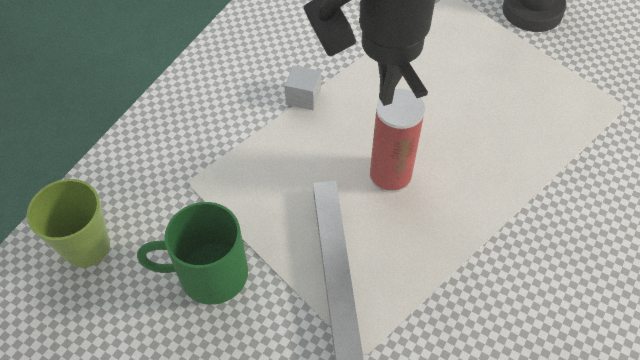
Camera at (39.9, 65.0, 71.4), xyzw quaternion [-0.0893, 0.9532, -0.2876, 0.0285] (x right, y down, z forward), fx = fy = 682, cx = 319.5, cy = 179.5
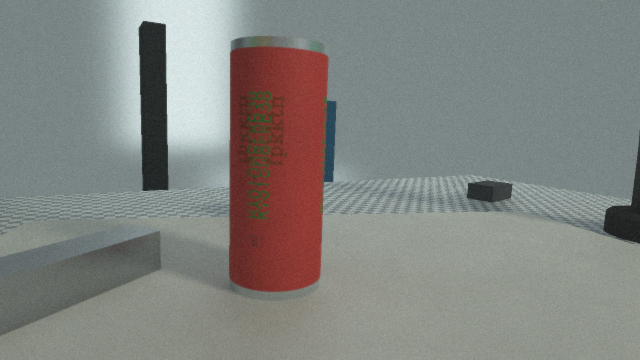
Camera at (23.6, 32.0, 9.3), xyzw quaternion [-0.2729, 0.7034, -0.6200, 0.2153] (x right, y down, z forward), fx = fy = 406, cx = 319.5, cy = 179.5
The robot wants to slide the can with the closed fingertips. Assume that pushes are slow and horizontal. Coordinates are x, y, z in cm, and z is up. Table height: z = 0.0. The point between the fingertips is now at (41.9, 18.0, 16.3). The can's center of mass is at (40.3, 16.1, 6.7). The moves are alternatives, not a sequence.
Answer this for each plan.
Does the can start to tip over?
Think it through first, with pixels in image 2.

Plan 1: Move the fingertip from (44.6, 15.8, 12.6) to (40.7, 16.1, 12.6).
Center of mass: (277, 168)
Path: (235, 66) to (274, 61)
The push is 12.6 cm up, and the edge of the base is 2.6 cm past the center of mass.
Tipping takes table friction over about 0.2, and most tables have more.
Answer: Yes

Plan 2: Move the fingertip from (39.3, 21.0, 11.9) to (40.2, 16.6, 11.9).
Center of mass: (277, 168)
Path: (214, 61) to (274, 73)
The push is 11.9 cm up, and the edge of the base is 2.6 cm past the center of mass.
Tipping takes table friction over about 0.2, and most tables have more.
Answer: Yes
